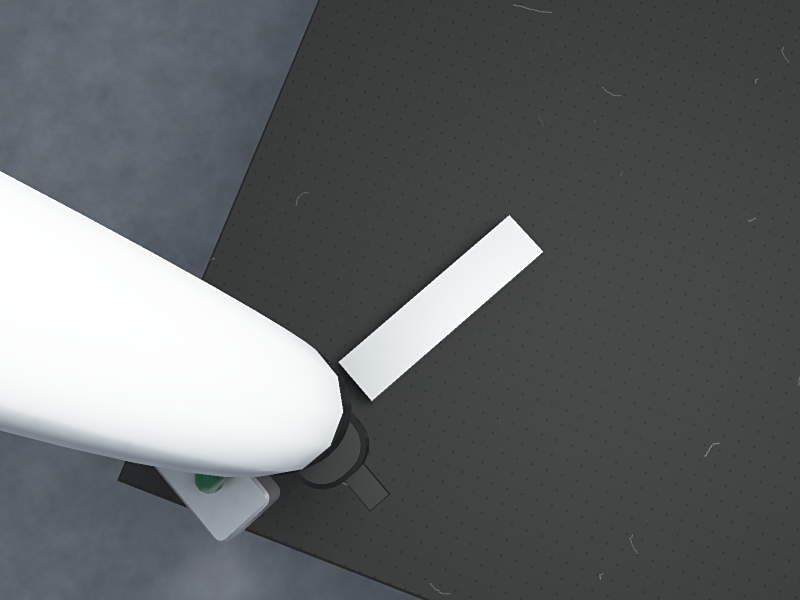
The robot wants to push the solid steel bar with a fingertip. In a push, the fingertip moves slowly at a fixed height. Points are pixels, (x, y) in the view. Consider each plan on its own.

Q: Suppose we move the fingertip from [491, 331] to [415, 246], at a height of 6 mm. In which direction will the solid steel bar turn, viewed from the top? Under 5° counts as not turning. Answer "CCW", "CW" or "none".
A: CCW

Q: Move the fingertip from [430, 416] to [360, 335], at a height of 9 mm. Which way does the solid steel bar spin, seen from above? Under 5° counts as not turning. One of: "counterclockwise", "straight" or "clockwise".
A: clockwise

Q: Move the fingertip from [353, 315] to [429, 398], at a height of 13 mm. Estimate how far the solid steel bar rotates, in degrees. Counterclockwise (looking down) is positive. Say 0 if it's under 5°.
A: 39

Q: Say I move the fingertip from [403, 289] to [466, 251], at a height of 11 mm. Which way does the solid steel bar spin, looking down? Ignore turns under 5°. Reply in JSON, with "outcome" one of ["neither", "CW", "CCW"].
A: {"outcome": "neither"}

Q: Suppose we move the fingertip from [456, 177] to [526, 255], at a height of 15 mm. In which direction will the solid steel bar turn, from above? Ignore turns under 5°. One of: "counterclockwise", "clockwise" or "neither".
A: clockwise

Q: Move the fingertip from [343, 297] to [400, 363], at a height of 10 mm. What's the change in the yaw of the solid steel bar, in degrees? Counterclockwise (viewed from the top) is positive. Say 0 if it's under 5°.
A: 22

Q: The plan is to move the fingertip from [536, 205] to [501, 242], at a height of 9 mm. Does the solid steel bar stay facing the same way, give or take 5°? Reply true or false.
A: true

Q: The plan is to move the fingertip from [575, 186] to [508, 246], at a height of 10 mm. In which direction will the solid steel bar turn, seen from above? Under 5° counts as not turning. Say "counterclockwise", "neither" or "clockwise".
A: neither

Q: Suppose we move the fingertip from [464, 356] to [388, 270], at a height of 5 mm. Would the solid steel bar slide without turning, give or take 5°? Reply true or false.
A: false

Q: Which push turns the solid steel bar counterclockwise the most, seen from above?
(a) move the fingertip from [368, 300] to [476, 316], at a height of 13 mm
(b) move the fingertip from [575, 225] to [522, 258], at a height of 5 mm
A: (a)

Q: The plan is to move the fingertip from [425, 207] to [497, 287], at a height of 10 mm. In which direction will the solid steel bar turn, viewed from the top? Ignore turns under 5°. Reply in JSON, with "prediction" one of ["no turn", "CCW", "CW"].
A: {"prediction": "CW"}

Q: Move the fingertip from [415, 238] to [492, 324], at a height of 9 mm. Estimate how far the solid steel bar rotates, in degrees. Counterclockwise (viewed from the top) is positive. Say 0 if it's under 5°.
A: -39

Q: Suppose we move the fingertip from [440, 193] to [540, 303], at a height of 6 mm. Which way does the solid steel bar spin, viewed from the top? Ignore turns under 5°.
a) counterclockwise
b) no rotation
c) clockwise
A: c
